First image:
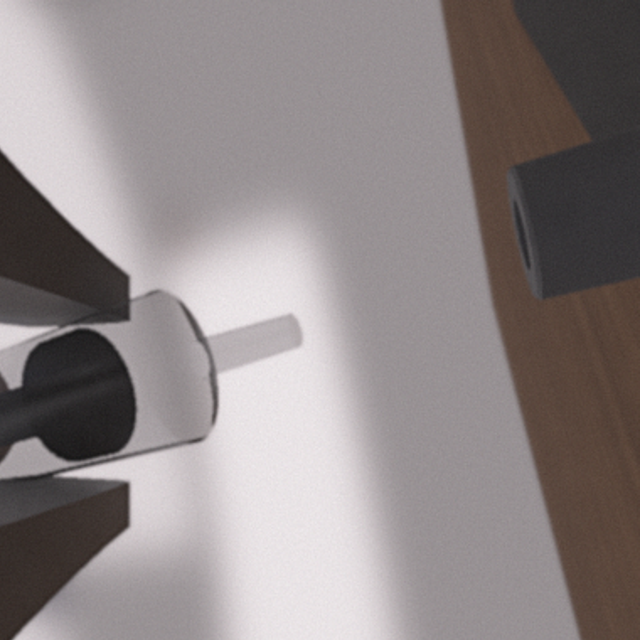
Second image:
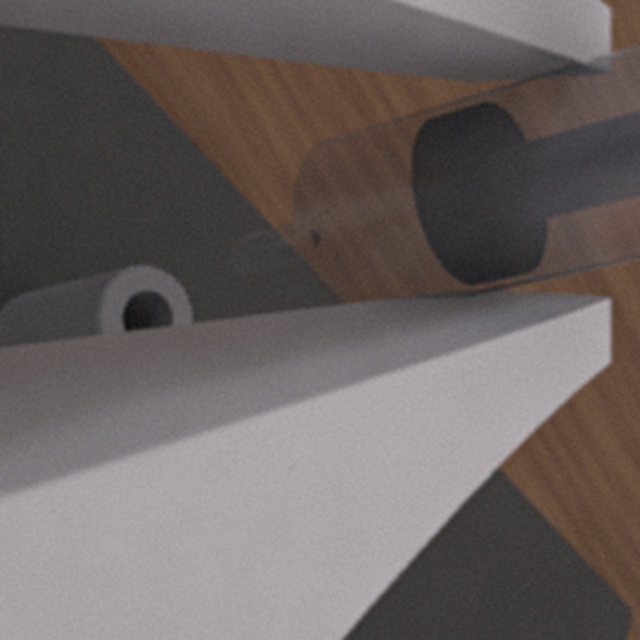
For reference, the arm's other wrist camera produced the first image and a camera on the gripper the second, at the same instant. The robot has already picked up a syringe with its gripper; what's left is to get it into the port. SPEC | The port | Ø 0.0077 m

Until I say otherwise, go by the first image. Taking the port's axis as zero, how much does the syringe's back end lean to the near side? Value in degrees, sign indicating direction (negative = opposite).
-7
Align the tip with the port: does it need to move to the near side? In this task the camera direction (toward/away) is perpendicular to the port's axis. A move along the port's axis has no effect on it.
no
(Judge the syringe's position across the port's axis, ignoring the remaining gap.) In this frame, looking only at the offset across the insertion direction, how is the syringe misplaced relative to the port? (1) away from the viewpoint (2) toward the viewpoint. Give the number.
2
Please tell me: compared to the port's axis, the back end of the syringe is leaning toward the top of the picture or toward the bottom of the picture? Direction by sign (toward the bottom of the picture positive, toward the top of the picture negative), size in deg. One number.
3
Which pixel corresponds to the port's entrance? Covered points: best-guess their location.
[521, 234]
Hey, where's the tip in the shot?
[295, 330]
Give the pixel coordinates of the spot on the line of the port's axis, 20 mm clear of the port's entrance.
[329, 286]
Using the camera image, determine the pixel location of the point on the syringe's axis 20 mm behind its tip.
[153, 373]
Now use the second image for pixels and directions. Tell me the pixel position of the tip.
[241, 256]
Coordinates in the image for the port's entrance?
[148, 319]
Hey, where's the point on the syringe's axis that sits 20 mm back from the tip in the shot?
[385, 219]
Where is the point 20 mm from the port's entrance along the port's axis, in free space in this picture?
[254, 297]
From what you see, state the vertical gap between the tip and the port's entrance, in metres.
0.0239
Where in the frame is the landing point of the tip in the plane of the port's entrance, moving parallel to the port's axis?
[112, 286]
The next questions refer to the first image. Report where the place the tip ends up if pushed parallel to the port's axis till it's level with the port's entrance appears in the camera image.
[535, 271]
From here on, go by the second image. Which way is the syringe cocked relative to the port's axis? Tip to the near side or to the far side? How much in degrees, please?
8° to the near side
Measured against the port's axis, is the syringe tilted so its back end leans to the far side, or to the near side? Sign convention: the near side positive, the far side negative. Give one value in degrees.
-8
